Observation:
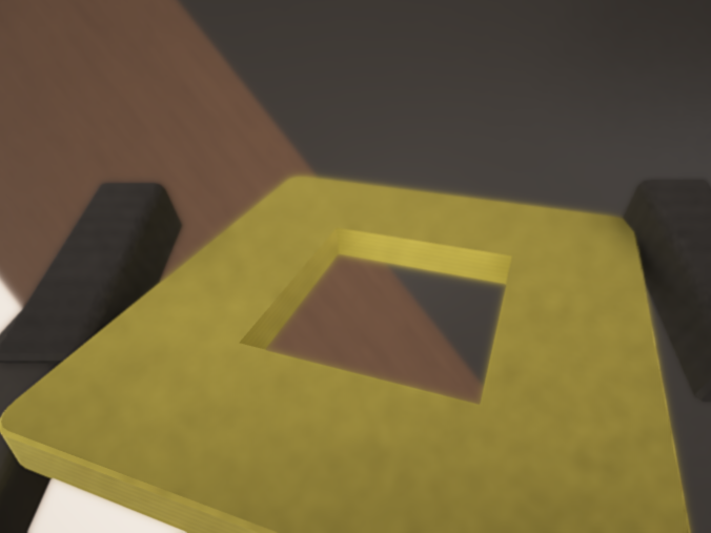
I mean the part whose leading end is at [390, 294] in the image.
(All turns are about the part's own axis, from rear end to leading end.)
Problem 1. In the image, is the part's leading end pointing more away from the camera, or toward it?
Toward
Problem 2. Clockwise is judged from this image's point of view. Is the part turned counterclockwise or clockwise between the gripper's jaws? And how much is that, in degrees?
Clockwise, 18°
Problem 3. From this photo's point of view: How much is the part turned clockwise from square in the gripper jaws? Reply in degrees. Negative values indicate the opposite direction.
+18
